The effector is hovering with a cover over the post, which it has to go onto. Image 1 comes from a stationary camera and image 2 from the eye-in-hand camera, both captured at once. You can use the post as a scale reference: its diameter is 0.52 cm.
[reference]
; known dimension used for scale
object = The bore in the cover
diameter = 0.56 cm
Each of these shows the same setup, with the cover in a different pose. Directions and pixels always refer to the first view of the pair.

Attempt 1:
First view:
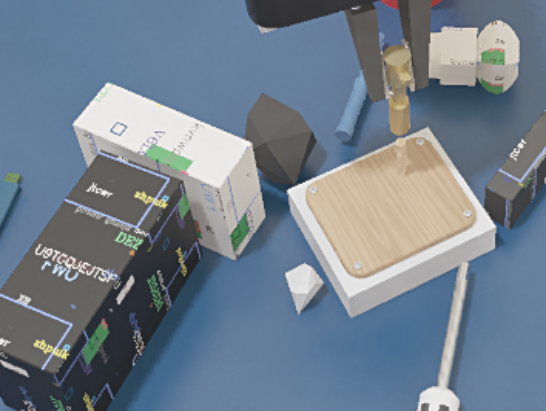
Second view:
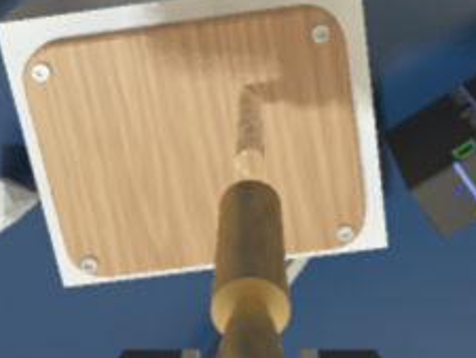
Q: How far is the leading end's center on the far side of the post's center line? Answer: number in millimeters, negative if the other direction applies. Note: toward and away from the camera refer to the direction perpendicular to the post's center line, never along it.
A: 0
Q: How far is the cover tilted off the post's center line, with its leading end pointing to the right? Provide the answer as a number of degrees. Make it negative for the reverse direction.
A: 0
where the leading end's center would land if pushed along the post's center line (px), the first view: (400, 142)

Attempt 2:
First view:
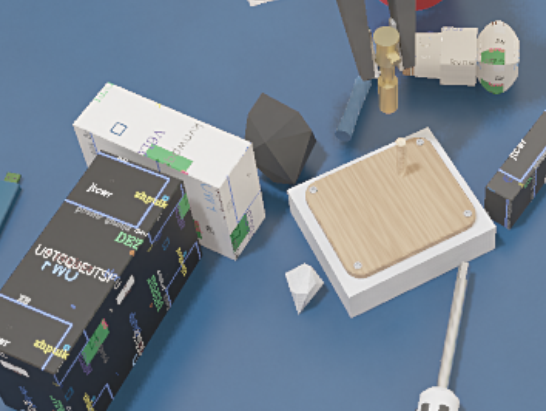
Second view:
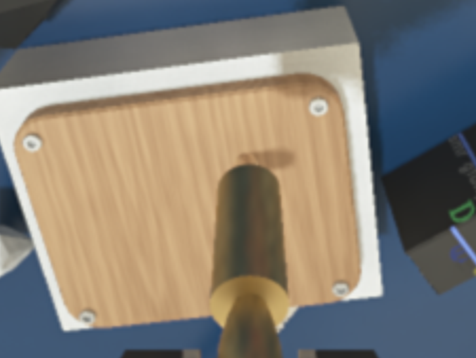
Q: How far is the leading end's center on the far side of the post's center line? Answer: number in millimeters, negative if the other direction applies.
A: +19
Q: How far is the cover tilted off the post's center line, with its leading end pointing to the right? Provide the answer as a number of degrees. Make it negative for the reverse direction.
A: -1
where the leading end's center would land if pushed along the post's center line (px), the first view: (388, 112)

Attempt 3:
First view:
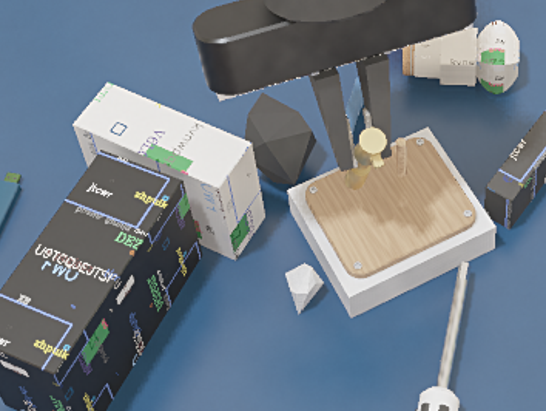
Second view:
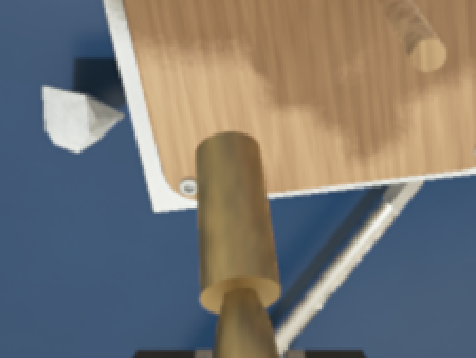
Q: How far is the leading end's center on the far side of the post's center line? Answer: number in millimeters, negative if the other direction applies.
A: -22
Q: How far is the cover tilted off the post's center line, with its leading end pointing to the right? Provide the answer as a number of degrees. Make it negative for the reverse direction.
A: -11
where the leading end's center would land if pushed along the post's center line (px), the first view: (354, 182)

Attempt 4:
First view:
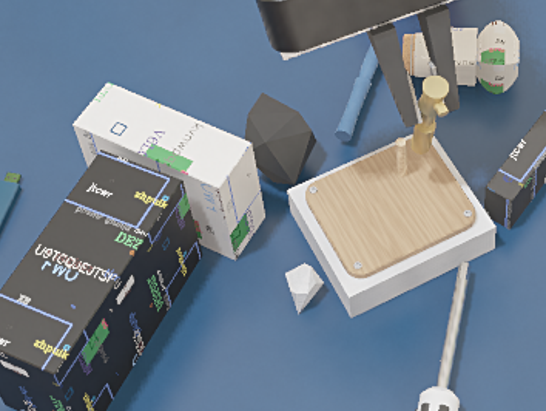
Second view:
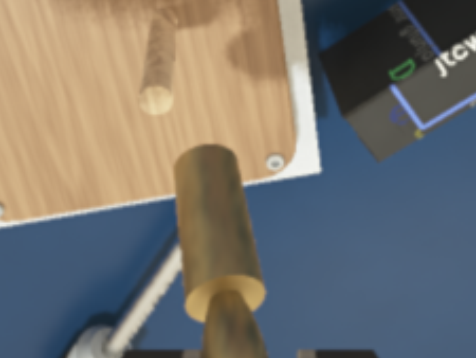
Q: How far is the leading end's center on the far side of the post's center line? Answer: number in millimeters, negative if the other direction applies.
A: -6
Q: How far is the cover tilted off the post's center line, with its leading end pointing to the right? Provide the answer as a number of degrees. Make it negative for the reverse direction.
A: -8
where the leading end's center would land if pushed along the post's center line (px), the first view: (420, 151)
